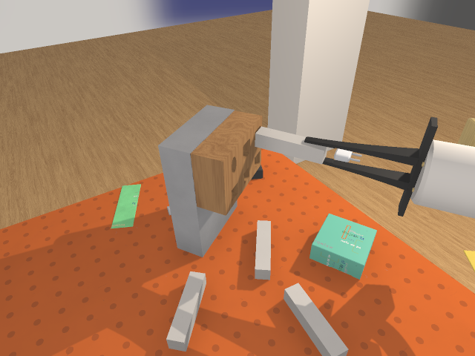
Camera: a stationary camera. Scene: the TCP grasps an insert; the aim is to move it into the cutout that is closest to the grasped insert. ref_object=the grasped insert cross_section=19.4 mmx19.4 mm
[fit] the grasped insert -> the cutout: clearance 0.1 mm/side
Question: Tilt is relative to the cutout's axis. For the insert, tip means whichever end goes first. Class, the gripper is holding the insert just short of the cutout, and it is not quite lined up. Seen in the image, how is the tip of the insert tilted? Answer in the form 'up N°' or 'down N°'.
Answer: up 2°
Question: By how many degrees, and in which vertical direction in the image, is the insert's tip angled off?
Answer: 2° up
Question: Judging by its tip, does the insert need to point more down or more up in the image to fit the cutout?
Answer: down
